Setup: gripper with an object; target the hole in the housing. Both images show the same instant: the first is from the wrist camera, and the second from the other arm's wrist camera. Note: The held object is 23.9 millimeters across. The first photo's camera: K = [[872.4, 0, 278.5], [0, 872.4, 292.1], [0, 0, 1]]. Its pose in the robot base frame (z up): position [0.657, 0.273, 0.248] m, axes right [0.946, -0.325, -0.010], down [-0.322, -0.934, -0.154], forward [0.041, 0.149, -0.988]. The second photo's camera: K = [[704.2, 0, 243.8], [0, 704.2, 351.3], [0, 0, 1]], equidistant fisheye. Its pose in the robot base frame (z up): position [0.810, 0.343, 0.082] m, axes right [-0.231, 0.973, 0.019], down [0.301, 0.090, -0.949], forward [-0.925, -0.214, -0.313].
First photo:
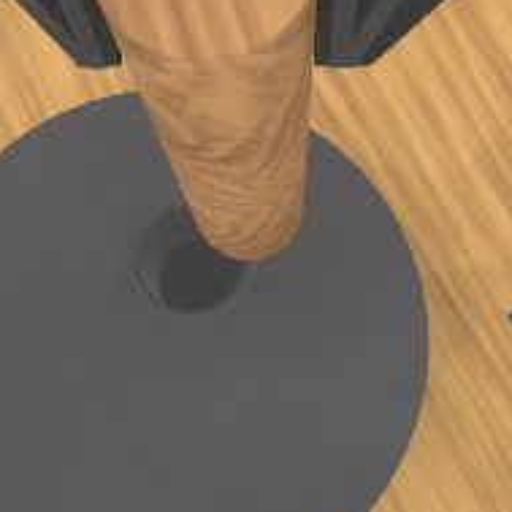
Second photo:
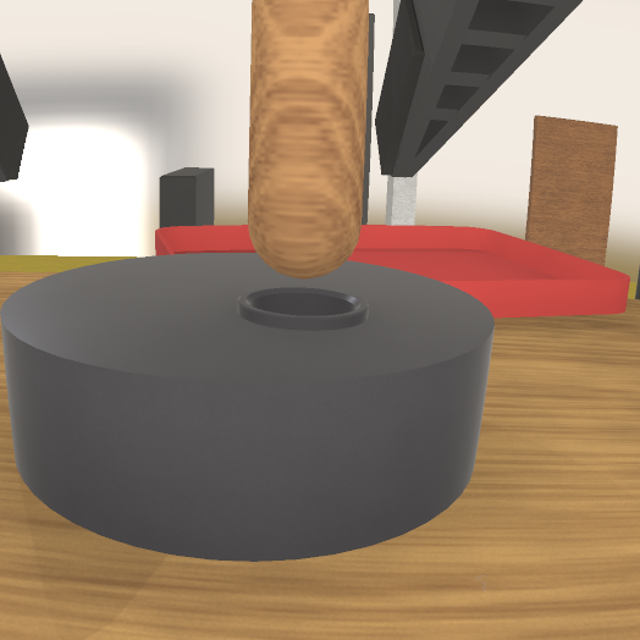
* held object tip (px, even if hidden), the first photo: [250, 218]
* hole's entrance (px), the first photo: [190, 257]
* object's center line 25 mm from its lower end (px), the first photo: [245, 189]
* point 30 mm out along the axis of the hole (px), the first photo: [175, 229]
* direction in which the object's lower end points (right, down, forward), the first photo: [0.01, 0.15, 0.99]
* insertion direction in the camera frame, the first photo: [0.01, 0.15, 0.99]
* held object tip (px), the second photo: [302, 276]
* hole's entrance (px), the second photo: [303, 300]
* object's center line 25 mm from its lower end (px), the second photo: [306, 159]
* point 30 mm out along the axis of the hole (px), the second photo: [307, 175]
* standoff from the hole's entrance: 9.4 mm
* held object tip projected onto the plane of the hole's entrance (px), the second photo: [300, 318]
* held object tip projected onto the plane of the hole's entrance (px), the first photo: [252, 228]
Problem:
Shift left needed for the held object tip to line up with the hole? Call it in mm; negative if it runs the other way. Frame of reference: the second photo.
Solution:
-0.4
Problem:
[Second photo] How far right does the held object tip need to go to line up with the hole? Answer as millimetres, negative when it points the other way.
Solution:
0.4
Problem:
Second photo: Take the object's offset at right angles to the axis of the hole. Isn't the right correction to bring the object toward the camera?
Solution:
No
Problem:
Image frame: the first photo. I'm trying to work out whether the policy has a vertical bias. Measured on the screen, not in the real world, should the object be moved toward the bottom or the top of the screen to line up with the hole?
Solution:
Bottom
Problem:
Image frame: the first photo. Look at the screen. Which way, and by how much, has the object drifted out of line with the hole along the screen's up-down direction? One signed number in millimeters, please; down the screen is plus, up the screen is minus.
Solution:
-7.2 mm
